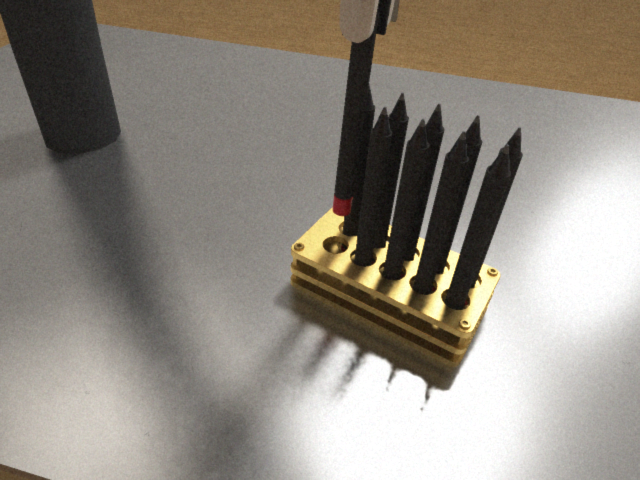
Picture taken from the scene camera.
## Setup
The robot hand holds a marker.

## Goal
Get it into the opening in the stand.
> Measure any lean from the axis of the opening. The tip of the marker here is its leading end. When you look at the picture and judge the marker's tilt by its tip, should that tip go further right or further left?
The tip should go further right.
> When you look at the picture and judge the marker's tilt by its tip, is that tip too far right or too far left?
The tip is too far left.
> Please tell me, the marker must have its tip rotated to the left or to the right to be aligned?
To the right.
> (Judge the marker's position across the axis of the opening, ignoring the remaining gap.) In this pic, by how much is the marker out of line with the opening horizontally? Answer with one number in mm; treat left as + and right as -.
-2 mm
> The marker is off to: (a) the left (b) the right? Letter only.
b
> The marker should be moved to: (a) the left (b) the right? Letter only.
a
